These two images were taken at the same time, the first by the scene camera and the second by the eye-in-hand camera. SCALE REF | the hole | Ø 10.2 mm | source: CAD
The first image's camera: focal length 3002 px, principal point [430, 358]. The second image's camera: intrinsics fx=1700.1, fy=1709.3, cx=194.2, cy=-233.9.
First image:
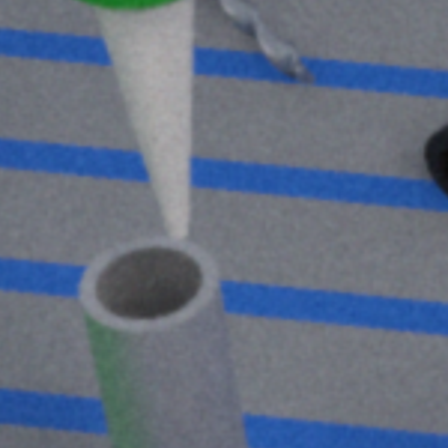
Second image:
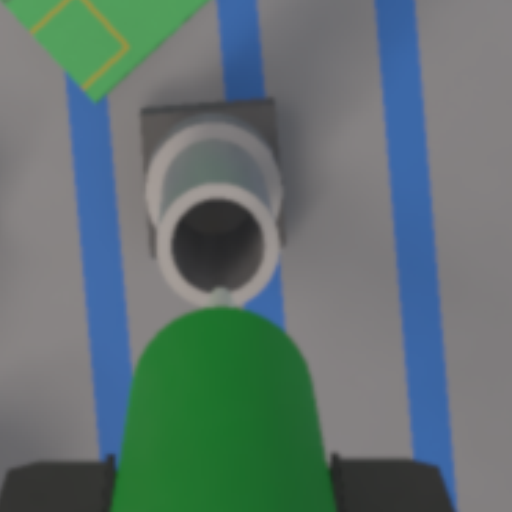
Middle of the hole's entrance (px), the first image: [148, 283]
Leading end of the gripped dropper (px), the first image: [178, 232]
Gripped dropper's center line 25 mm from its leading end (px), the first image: [146, 19]
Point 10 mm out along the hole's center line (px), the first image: [133, 202]
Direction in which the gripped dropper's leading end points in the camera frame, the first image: [0.05, 0.71, 0.70]
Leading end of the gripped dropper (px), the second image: [220, 296]
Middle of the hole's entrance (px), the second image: [217, 245]
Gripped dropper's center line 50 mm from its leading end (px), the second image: [223, 478]
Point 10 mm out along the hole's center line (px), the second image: [219, 266]
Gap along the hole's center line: 7 mm
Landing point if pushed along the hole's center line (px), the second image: [219, 281]
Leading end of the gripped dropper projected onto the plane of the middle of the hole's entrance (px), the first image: [187, 285]

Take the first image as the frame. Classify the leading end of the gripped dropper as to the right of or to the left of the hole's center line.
Right

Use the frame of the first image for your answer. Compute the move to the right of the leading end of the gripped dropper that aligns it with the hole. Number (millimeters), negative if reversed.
-4

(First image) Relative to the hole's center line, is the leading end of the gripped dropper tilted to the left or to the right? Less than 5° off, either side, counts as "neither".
neither

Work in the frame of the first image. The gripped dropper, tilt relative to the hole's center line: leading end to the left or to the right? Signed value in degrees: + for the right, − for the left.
-1

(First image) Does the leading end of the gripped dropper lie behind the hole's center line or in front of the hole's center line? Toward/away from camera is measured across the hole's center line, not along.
In front

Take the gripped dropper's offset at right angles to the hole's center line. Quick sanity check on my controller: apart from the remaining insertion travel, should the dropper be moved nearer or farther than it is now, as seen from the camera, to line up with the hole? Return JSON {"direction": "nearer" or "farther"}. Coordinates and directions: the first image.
{"direction": "farther"}

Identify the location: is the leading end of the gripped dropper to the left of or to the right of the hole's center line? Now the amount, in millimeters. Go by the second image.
0 mm
